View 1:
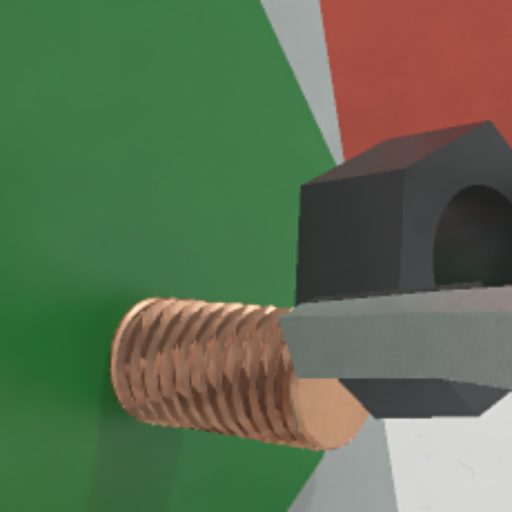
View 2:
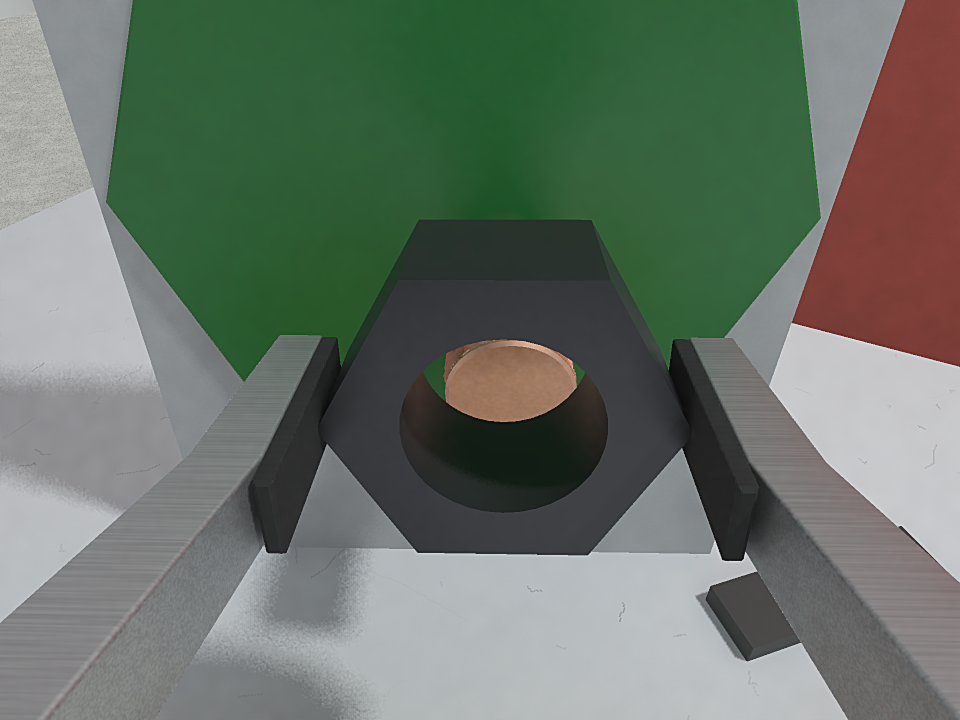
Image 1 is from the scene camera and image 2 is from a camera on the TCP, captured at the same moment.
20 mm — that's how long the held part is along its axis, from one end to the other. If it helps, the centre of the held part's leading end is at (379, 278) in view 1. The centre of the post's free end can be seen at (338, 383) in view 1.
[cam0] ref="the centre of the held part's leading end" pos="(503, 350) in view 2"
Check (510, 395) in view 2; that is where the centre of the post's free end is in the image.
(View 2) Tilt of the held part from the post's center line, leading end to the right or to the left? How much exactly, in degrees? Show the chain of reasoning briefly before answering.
Leading end at (503, 350)
20 mm back along its center line: (503, 430)
If it were straight, that would be at (507, 451)
The difference has a component of 3.4 px to the left
At about 8.4 px/mm, that's 3.4 / 8.4 = 0.4 mm
Its back end leans asin(0.4 / 20) = 1° that way, so its leading end points to the right
Answer: 1° right
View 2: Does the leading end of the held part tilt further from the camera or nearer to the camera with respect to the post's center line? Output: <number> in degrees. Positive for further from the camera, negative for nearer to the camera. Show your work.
If it were straight, the held part would be seen about 37° from end-on
It's seen about 28° from end-on
Its back end leans 37 - 28 = 9° nearer to the camera, so its leading end points further from the camera
Answer: 9
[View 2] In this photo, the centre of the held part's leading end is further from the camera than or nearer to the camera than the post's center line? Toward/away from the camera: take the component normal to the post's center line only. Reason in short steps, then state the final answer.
View 2: leading end at (503, 350), post at (510, 395)
View 1: leading end at (379, 278), post at (338, 383)
Let g be the gap along the axis, d the offset away from view 2's camera, and s the offset to the right in view 2
s ≈ -0.8 mm
In view 2 it looks -6.5 mm out along the axis: 0.66 g + 0.75 d = -6.5
In view 1 it looks -17.1 mm across the axis (down is positive): 0.85 d - 0.52 s = -17.1
Solving: g = 13.6 mm, d = -20.6 mm
Answer: Nearer
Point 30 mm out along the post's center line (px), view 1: (491, 402)
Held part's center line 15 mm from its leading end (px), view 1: (455, 270)
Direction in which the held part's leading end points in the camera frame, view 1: [-0.70, 0.01, 0.71]
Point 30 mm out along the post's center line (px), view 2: (517, 534)
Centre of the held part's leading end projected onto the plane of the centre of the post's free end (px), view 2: (501, 297)
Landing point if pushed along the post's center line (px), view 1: (310, 273)
